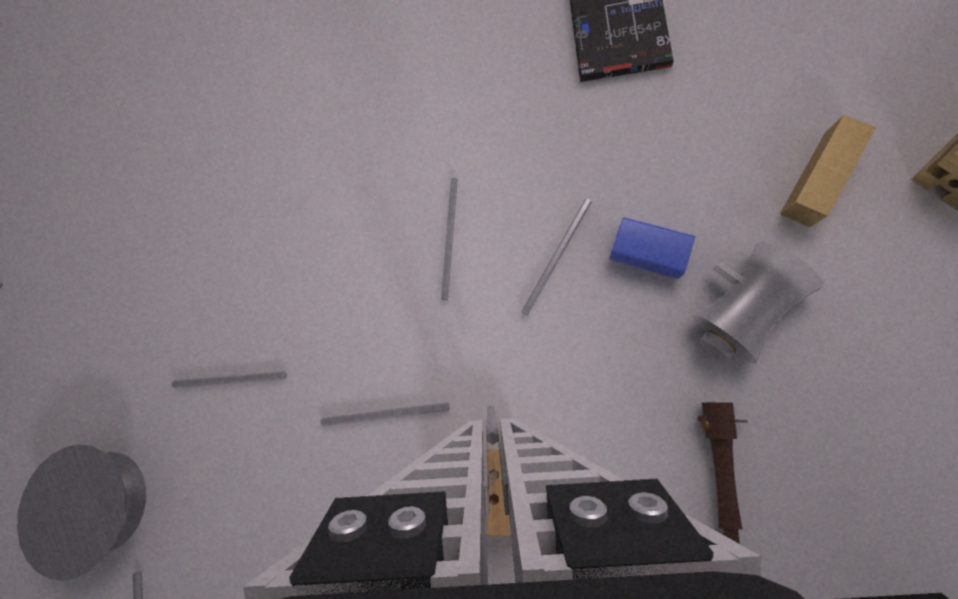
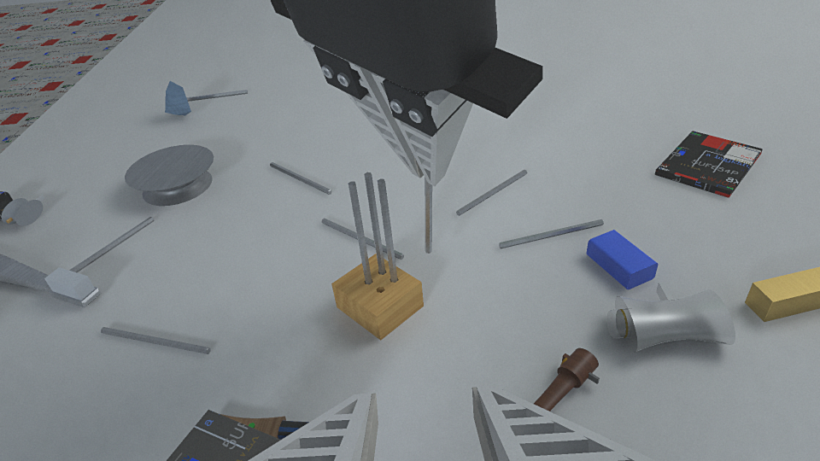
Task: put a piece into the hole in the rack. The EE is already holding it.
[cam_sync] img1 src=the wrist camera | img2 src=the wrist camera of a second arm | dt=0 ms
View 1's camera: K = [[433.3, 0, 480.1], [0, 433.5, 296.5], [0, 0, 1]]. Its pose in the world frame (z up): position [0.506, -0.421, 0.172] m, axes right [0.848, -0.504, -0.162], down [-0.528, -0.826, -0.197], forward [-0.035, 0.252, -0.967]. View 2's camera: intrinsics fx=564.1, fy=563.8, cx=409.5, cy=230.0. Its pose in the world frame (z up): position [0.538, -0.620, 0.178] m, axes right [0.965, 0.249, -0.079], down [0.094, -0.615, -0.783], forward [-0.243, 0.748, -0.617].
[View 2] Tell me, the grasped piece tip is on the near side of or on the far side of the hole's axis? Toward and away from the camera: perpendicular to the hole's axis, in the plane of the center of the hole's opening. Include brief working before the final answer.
View 2: tip at [428, 251], hole at [380, 289]
View 1: tip at [490, 409], hole at [494, 499]
Let g be the gap along the axis, d the offset away from view 2's camera, and s the offset to the right in view 2
s ≈ 24.8 mm
In view 2 it looks 14.8 mm out along the axis: 0.72 g + 0.69 d - 0.05 s = 14.8
In view 1 it looks -17.0 mm across the axis (right is positive): -0.98 d + 0.19 s = -17.0
Solving: g = 1.0 mm, d = 22.2 mm
Answer: Far side
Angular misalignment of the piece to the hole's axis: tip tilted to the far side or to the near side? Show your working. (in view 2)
Tip at [428, 251]
30 mm back along its center line: [428, 207]
If it were straight, that would be at [424, 201]
The difference has a component of 6.0 px to the near side
At about 1.28 px/mm, that's 6.0 / 1.28 = 4.7 mm
Its rear end leans asin(4.7 / 30) = 9° that way, so its tip points to the far side
Answer: Far side
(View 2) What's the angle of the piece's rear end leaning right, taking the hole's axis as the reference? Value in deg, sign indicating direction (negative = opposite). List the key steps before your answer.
Tip at [428, 251]
30 mm back along its center line: [428, 207]
If it were straight, that would be at [424, 201]
The difference has a component of 2.8 px right
At about 2.19 px/mm, that's 2.8 / 2.19 = 1.3 mm
Its rear end leans asin(1.3 / 30) = 2° that way, so its tip points left
Answer: 2
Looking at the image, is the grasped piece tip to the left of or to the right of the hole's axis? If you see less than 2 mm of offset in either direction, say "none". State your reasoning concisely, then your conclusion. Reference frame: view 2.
Tip at [428, 251], hole at [380, 289]
Gap along the axis ≈ 0.8 mm
Pushed straight in, it lands at [428, 252]
Its miss has a component of 51.9 px right
Scale that way ≈ 2.1 px/mm
Offset = 51.9 / 2.1 = 24.7 mm
Answer: Right
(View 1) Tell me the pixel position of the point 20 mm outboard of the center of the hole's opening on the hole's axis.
[486, 514]
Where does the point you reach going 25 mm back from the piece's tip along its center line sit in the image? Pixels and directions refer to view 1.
[491, 418]
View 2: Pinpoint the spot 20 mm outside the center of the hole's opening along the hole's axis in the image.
[375, 256]
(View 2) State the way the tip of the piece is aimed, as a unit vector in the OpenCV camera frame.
[0.02, 0.68, 0.73]
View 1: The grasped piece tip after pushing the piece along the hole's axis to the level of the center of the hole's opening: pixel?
[490, 409]
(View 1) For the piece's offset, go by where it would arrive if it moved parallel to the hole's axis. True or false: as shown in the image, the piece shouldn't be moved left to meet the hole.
True
